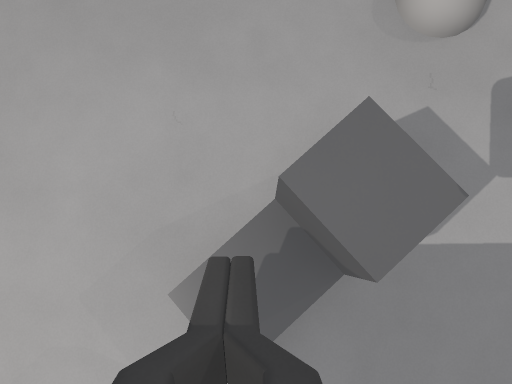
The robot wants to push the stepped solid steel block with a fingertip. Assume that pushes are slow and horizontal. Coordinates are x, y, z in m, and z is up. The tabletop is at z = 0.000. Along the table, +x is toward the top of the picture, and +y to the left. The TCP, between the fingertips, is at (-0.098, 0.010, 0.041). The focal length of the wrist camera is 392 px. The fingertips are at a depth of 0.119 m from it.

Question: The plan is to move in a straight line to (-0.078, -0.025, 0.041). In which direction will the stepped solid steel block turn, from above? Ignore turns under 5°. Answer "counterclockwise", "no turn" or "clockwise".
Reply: no turn

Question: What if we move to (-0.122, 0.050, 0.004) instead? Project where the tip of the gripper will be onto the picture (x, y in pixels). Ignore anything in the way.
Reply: (135, 340)

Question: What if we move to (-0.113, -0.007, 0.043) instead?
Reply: (289, 335)
